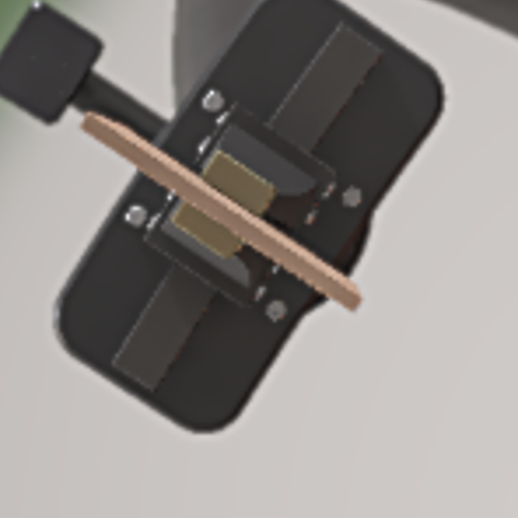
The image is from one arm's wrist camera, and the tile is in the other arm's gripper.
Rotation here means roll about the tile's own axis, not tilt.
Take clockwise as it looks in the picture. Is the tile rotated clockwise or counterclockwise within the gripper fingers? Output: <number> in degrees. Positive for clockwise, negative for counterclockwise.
0
